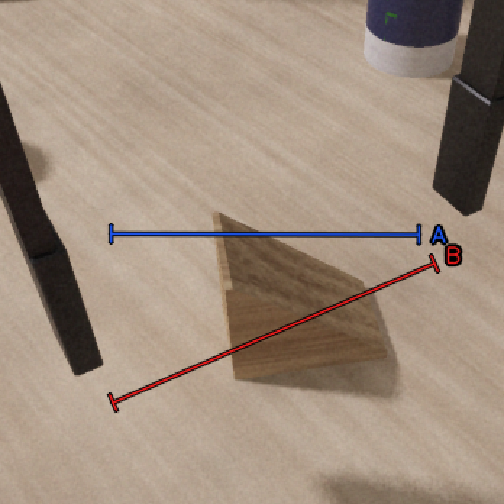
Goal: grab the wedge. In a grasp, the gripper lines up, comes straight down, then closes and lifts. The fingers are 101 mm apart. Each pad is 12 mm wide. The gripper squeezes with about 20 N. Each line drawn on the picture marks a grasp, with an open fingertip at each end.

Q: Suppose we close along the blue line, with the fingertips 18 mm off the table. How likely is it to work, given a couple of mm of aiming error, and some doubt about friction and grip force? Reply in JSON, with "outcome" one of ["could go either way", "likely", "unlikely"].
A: {"outcome": "unlikely"}
